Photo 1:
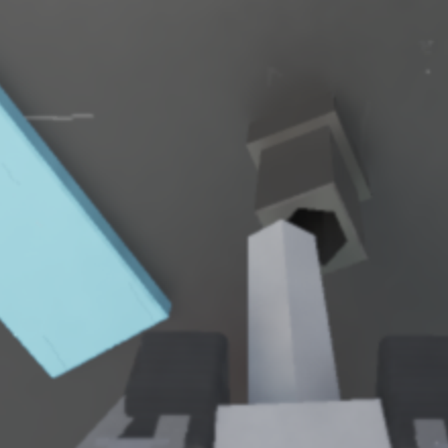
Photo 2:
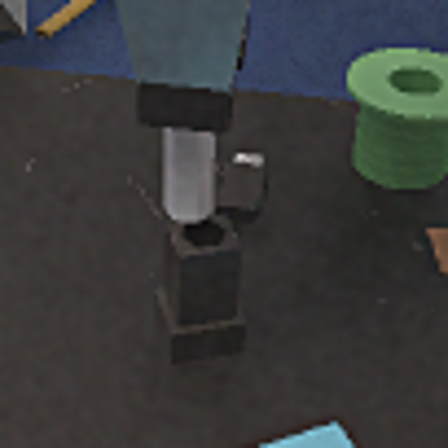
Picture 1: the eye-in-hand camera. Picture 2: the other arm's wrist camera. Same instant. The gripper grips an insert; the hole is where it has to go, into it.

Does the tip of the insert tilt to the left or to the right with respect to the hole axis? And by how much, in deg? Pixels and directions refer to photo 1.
left, 3 deg
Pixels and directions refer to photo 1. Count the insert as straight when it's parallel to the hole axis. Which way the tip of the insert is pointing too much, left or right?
It points too much to the left.
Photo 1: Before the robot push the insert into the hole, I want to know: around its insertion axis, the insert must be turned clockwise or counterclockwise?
Counterclockwise
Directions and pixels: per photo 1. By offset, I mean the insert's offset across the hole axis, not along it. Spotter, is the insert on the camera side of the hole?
Yes
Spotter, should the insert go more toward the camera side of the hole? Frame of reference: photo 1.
No
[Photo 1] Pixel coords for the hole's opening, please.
[311, 237]
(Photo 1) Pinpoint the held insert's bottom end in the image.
[281, 253]
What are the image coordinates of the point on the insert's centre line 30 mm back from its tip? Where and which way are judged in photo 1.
[292, 400]
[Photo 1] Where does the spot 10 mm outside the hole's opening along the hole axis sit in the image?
[313, 273]
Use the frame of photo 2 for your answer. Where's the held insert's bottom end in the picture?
[188, 210]
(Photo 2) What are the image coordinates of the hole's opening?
[203, 233]
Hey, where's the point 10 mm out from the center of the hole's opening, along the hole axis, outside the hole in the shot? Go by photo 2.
[205, 198]
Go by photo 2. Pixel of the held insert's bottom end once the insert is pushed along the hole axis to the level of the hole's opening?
[187, 243]
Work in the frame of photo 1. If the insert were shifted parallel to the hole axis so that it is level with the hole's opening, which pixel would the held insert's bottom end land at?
[282, 218]
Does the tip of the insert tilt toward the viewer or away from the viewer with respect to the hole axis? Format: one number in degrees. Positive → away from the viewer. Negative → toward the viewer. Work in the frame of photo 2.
-4
